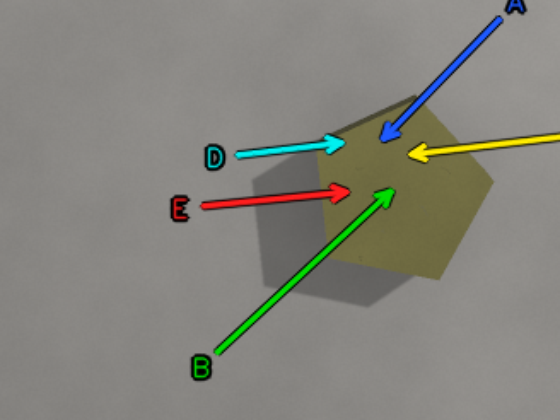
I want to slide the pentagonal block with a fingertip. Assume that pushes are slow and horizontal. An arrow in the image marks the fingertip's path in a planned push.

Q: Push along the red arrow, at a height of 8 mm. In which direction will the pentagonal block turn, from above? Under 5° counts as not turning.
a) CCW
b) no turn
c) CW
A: b

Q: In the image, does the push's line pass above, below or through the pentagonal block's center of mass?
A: Through it

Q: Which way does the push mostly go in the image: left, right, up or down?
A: right

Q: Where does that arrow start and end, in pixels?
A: From (203, 206) to (346, 192)
